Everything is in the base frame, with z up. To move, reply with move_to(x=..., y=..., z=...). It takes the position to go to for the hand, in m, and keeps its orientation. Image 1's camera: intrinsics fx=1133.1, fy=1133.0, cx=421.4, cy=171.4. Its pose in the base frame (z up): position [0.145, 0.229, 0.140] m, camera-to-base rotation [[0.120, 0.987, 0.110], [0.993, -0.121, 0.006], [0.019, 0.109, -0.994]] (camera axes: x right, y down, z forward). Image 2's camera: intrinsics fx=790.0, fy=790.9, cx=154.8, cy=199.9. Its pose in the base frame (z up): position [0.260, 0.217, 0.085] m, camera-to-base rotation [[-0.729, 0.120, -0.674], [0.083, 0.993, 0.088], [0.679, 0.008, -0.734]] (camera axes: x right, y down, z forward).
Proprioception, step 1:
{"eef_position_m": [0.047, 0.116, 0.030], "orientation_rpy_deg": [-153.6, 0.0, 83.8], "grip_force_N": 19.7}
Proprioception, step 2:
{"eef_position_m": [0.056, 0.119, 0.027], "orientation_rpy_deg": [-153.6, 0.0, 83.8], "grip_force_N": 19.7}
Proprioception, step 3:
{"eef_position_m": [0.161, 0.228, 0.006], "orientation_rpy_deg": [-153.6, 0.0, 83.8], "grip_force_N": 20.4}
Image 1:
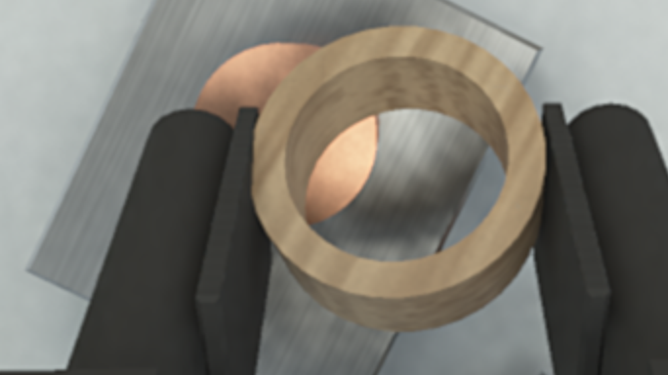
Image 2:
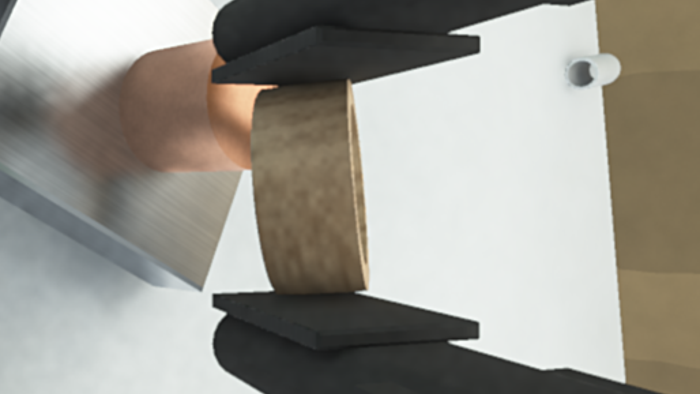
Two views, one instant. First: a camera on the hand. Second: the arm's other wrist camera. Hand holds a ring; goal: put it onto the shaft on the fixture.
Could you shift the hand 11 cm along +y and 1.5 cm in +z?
move_to(x=0.161, y=0.338, z=0.021)

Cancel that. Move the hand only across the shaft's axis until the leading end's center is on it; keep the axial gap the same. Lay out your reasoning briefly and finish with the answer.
Now at [0.161, 0.228, 0.006]
Move by [-0.009, -0.015, 0.000]
x: 0.161 - 0.009 = 0.152
y: 0.228 - 0.015 = 0.213
z: 0.006 + 0.000 = 0.006
Final answer: move_to(x=0.152, y=0.213, z=0.006)

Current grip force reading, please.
20.4 N
